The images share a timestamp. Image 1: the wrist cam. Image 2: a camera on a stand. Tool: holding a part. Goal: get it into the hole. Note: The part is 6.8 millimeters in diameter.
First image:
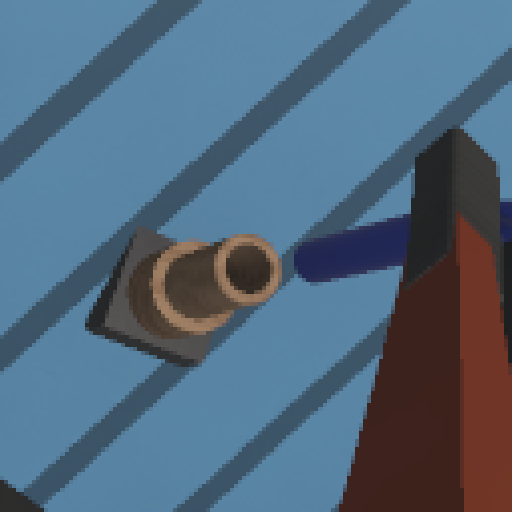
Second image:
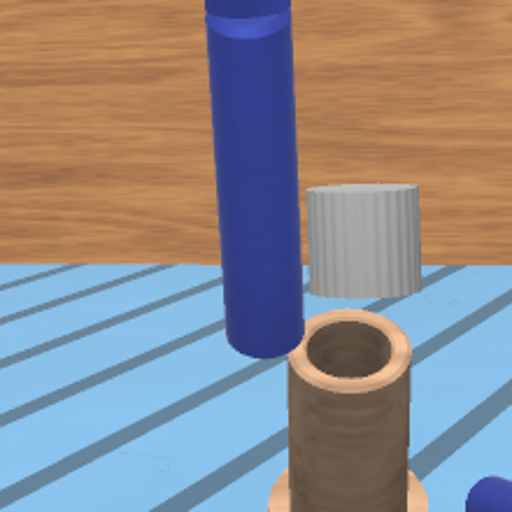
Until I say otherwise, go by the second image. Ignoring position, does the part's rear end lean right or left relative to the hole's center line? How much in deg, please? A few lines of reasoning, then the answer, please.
Leading end at (265, 338)
30 mm back along its center line: (250, 51)
If it were straight, that would be at (259, 56)
The difference has a component of 9.5 px left
At about 12.56 px/mm, that's 9.5 / 12.56 = 0.8 mm
Its rear end leans asin(0.8 / 30) = 2° that way, so its leading end points right
Final answer: left, 2°
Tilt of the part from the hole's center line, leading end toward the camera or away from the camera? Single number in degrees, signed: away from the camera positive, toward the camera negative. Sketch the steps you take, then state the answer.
If it were straight, the part would be seen about 48° from end-on
It's seen about 49° from end-on
Its rear end leans 49 - 48 = 1° away from the camera, so its leading end points toward the camera
Final answer: -1
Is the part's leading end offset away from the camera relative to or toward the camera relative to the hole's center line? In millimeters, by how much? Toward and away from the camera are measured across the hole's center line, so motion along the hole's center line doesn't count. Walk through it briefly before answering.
The second image: leading end at (265, 338), hole at (349, 346)
The first image: leading end at (311, 262), hole at (249, 268)
Let g be the gap along the axis, d the offset away from the second image's camera, and s the offset to the right in the second image
s ≈ -7.3 mm
In the second image it looks 0.6 mm out along the axis: 0.74 g + 0.67 d + 0.02 s = 0.6
In the first image it looks 9.2 mm out along the axis: 0.45 g - 0.6 d - 0.66 s = 9.2
Solving: g = 4.5 mm, d = -3.9 mm
Final answer: toward, 3.9 mm
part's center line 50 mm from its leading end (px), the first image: (505, 215)
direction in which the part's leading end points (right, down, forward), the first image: [-0.60, 0.11, 0.79]
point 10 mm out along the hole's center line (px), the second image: (349, 260)
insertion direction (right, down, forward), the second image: [0.04, 0.82, 0.58]
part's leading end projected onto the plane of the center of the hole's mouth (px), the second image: (266, 376)
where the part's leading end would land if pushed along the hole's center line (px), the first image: (298, 266)
